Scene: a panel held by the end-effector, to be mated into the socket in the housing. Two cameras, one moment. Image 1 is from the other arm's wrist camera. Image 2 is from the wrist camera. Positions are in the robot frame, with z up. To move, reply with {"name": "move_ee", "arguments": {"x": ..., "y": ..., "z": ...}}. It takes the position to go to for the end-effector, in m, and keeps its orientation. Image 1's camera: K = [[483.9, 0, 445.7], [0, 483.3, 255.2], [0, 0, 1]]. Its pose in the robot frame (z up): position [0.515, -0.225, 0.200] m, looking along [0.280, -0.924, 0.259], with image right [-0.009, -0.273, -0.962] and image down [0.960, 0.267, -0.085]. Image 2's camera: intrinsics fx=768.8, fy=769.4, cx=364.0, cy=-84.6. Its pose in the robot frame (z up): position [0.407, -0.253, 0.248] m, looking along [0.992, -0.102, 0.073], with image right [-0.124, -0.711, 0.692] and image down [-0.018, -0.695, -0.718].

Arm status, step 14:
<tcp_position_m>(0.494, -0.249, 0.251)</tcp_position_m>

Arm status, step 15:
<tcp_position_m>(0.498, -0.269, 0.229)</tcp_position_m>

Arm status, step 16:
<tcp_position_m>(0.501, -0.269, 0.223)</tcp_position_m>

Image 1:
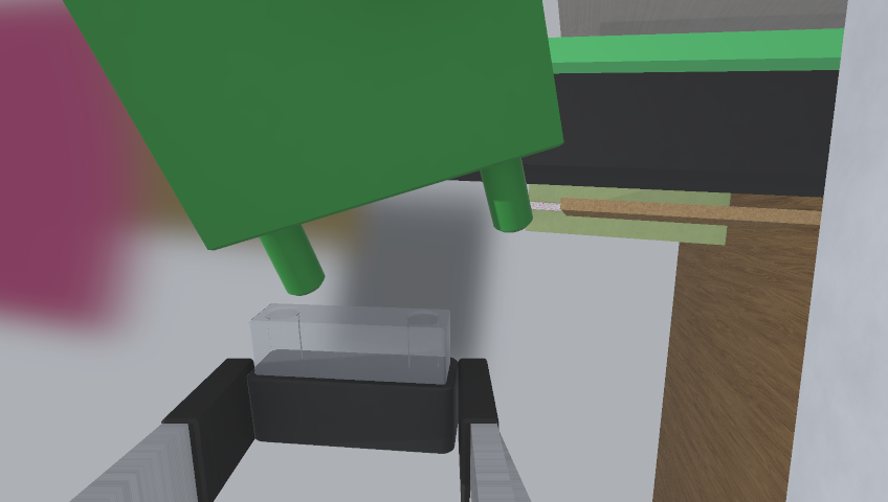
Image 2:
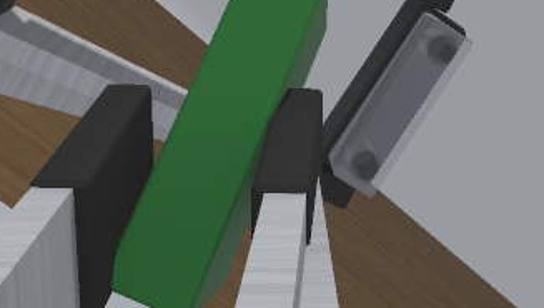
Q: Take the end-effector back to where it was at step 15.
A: {"name": "move_ee", "arguments": {"x": 0.498, "y": -0.269, "z": 0.229}}
